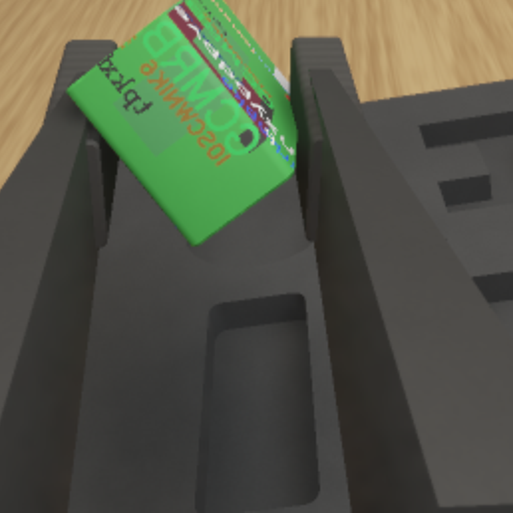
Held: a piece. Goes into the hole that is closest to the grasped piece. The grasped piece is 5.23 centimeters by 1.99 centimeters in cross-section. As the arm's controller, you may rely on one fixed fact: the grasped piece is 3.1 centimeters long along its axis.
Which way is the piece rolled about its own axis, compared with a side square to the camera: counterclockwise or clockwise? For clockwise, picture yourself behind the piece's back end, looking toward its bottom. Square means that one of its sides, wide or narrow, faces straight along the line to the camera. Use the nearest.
clockwise

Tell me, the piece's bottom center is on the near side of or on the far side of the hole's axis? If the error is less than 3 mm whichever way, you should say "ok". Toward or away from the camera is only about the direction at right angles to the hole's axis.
ok

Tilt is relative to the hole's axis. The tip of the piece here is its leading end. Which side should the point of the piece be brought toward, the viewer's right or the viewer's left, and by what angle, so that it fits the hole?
The viewer's left, 26°

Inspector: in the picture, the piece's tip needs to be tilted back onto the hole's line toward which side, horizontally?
Left

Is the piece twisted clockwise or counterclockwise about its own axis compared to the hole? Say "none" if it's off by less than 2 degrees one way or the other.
counterclockwise

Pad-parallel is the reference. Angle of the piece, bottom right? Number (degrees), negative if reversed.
38

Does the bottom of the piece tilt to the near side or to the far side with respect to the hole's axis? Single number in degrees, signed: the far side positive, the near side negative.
-20

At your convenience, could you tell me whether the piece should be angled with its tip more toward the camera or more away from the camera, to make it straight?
Away

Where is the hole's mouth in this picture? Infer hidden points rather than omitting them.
[256, 389]

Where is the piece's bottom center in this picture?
[255, 162]

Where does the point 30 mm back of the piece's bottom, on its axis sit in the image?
[149, 30]

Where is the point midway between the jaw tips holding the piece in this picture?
[205, 85]

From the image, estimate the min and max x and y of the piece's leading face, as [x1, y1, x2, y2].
[194, 99, 299, 248]

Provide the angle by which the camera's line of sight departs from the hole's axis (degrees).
45 degrees

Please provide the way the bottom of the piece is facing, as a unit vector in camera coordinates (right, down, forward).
[0.62, 0.78, 0.08]

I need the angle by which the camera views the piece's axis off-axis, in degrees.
79 degrees

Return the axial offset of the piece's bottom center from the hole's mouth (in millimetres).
53 mm

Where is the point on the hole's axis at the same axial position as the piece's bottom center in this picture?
[204, 168]

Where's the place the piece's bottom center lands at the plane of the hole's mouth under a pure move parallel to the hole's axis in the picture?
[301, 385]
